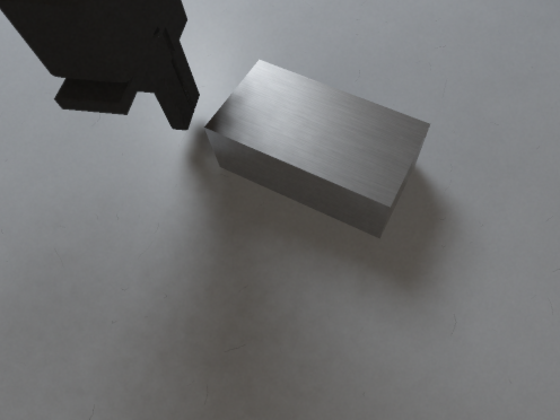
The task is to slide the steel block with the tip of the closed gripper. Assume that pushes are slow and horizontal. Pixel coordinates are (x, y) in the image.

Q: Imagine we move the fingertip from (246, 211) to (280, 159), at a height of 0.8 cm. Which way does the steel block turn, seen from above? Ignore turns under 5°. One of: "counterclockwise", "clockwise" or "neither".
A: clockwise
